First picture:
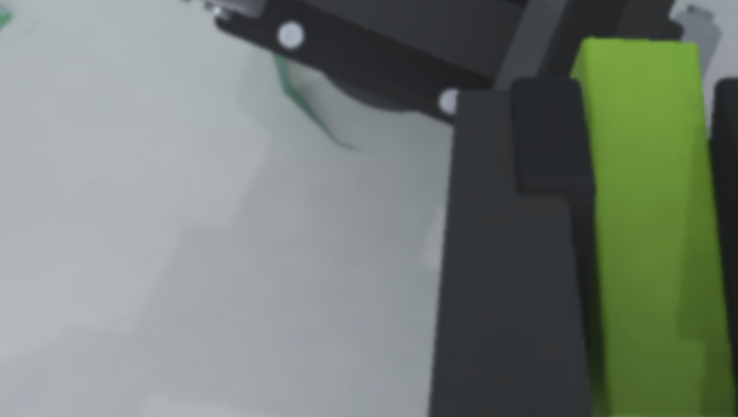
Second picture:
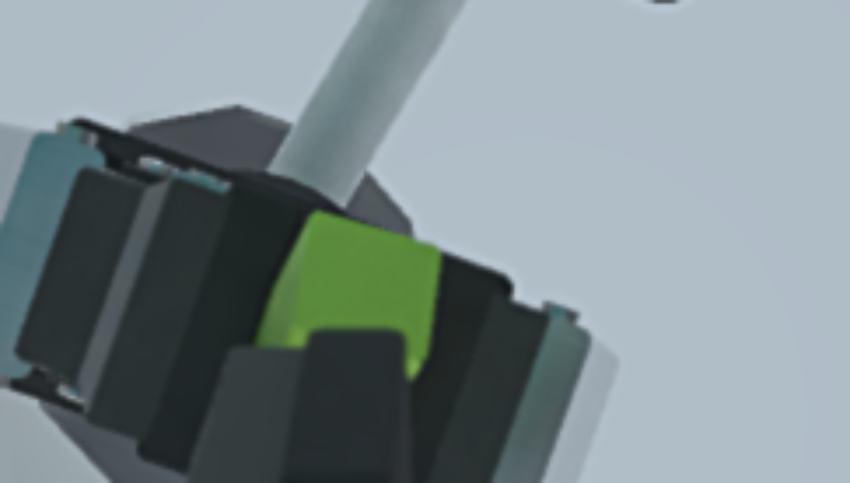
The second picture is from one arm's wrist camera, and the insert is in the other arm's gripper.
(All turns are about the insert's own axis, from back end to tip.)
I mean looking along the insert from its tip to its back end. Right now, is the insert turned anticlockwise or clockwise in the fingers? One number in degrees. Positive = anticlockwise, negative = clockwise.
6
